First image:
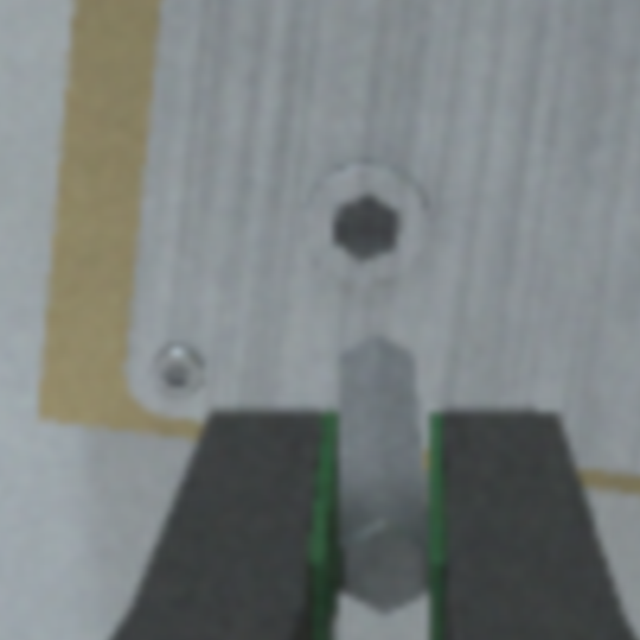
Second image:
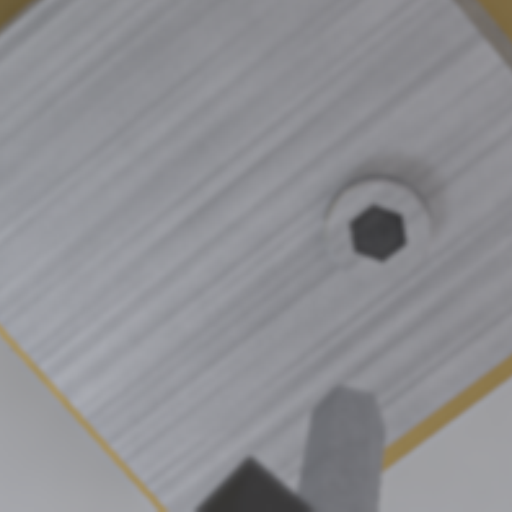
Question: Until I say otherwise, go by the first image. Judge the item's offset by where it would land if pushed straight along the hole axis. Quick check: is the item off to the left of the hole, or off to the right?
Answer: It's off to the right.

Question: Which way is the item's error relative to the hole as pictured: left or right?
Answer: Right

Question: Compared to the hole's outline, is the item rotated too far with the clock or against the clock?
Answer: against

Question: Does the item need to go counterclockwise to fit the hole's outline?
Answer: No

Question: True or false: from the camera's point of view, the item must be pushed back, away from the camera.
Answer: True

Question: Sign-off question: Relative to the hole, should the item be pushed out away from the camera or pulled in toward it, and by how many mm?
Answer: Out away from the camera, 2 mm

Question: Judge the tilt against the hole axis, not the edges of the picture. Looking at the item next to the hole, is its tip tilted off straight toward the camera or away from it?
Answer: Its tip is tilted off away from the camera.
